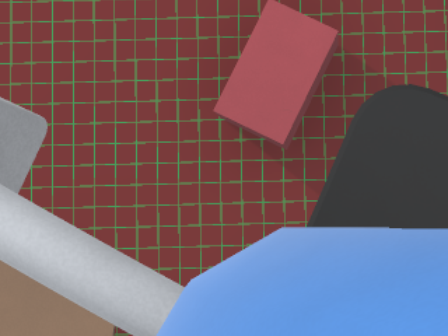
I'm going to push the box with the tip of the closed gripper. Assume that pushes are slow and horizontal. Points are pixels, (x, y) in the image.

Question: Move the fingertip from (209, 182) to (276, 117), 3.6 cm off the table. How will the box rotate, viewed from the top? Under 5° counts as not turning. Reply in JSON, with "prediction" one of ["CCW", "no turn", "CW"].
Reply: {"prediction": "CCW"}
